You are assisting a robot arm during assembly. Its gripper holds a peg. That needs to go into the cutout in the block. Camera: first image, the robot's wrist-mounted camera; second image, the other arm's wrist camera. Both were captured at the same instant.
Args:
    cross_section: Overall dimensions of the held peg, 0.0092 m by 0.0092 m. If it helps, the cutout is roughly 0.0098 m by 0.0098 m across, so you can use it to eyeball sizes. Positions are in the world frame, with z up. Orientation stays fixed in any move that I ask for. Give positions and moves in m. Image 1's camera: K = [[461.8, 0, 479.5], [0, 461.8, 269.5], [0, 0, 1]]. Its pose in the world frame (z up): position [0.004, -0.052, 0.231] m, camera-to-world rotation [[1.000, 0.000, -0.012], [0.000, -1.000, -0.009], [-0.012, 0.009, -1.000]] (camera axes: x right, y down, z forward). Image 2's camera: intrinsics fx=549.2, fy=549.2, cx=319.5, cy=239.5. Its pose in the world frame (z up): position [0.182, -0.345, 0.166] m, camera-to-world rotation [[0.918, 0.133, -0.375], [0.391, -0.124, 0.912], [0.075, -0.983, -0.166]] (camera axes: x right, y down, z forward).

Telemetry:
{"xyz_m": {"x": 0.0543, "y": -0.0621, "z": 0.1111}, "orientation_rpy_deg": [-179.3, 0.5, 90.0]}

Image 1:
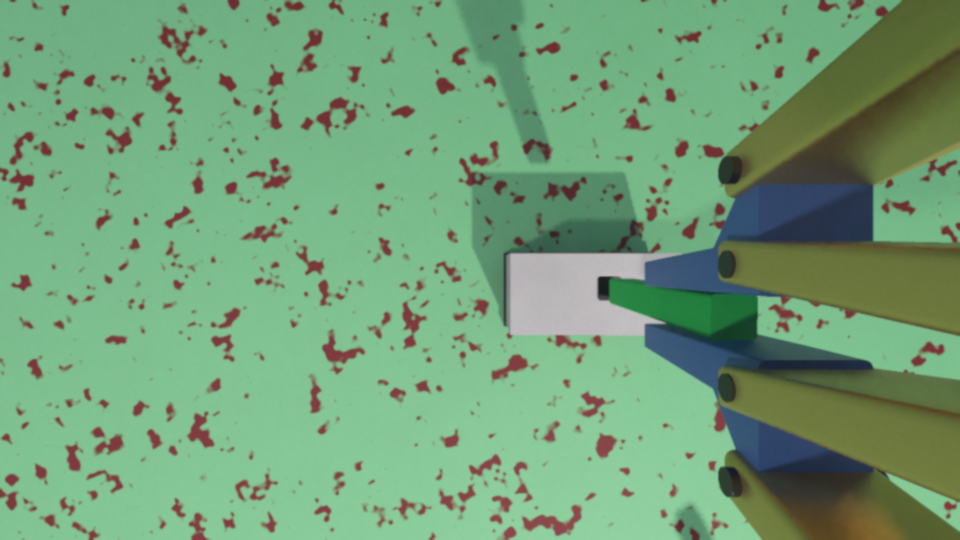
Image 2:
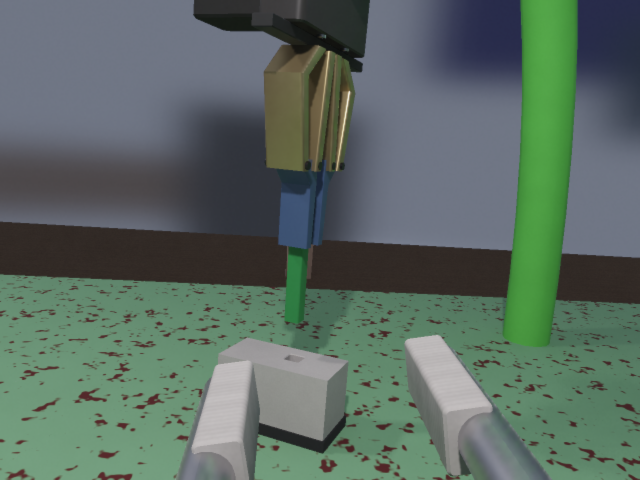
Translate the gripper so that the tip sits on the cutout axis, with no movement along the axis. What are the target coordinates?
{"x": 0.0561, "y": -0.0621, "z": 0.1111}
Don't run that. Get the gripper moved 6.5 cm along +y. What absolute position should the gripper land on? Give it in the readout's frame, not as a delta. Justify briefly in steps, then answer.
Now at {"x": 0.0543, "y": -0.0621, "z": 0.1111}
Move by {"x": 0.0000, "y": 0.0650, "z": 0.0000}
x: 0.0543 + 0.0000 = 0.0543
y: -0.0621 + 0.0650 = 0.0029
z: 0.1111 + 0.0000 = 0.1111
Final answer: {"x": 0.0543, "y": 0.0029, "z": 0.1111}
